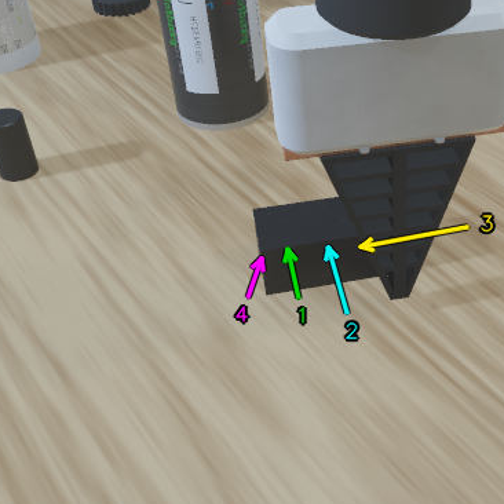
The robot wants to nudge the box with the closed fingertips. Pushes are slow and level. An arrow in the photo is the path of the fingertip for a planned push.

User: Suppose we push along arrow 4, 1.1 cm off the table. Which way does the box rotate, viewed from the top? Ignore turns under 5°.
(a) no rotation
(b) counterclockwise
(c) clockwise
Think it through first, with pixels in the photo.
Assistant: The push goes from [248, 296] to [261, 258].
In the photo, it goes mostly up.
The center of mass is at [327, 241]. Projected to the push's height, it's at [328, 247].
The push's line passes left of the center of mass.
Pushing up, left of the center of mass, turns it clockwise.
Answer: c
